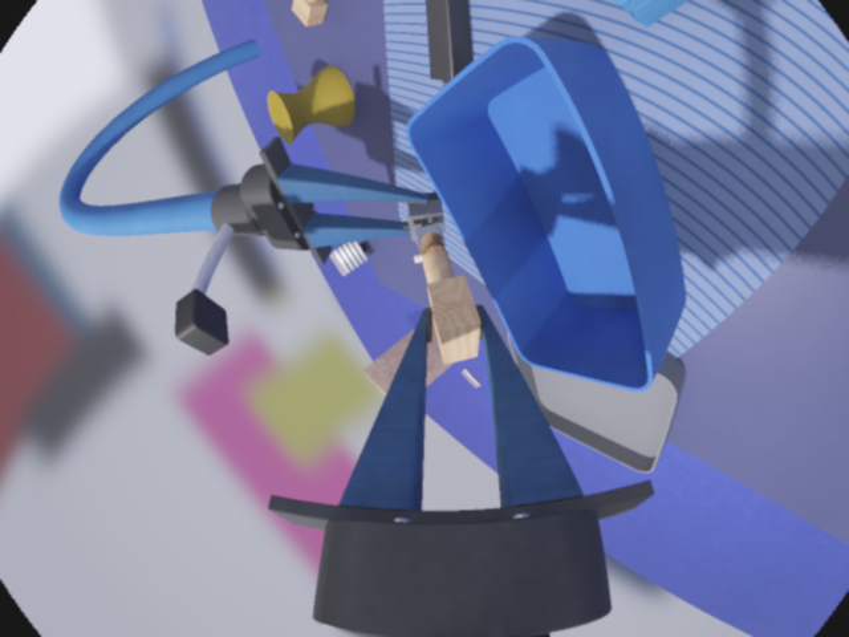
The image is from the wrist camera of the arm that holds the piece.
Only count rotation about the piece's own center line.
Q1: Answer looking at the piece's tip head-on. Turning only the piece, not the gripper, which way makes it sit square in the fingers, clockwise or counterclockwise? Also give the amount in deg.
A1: 0.0°
